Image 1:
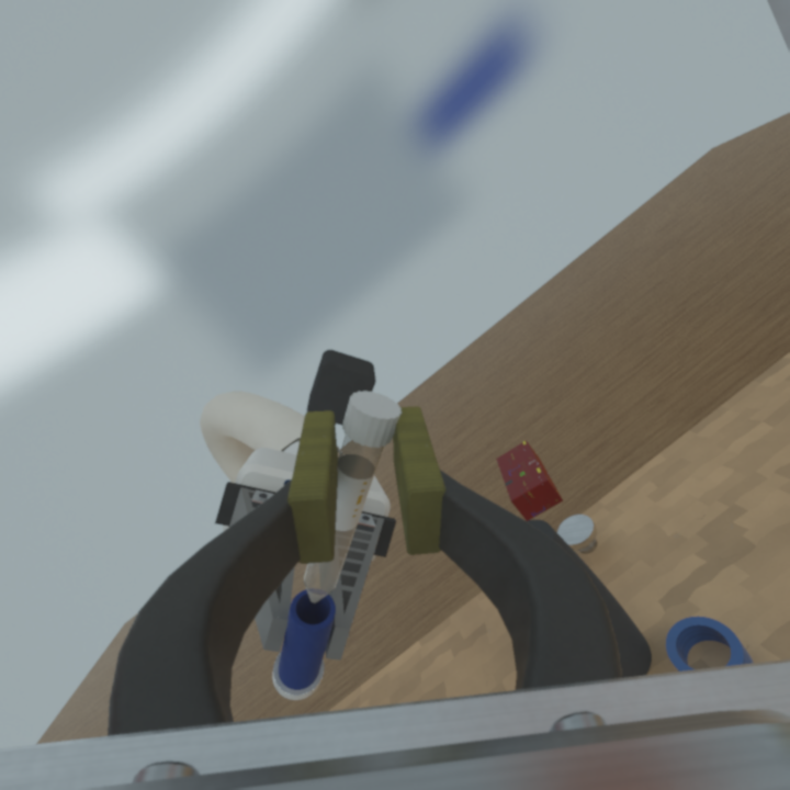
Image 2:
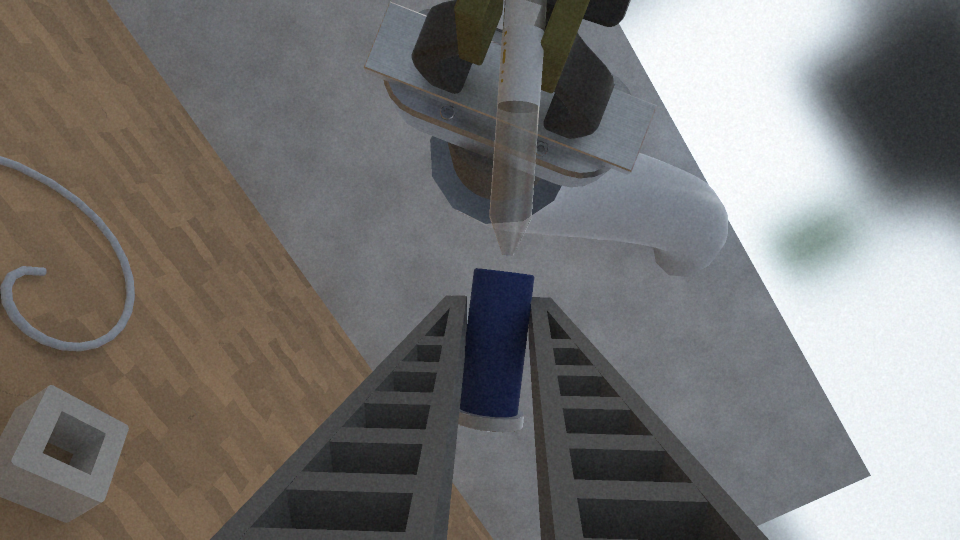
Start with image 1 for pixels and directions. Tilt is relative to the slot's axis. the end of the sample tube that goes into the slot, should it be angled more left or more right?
right
